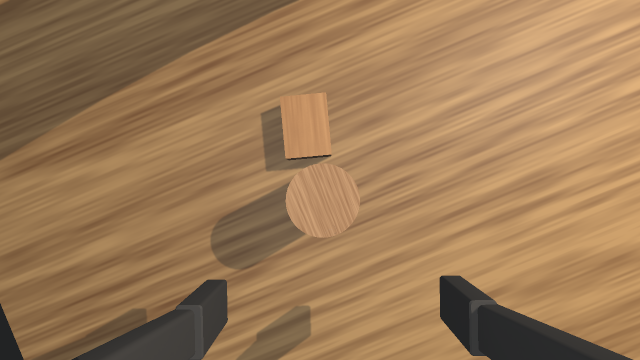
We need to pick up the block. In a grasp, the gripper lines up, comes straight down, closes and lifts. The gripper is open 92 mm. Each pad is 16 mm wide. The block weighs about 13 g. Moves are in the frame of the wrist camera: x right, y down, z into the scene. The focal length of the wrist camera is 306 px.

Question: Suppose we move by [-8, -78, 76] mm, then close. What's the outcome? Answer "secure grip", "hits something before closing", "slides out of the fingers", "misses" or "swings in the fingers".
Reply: secure grip

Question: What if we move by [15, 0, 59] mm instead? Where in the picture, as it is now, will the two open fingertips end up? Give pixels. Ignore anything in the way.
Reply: [279, 264] and [426, 261]

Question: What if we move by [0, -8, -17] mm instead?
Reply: [213, 297] and [457, 293]

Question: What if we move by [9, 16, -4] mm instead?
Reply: [244, 342] and [463, 339]

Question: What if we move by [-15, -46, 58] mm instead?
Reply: [231, 191] and [378, 187]
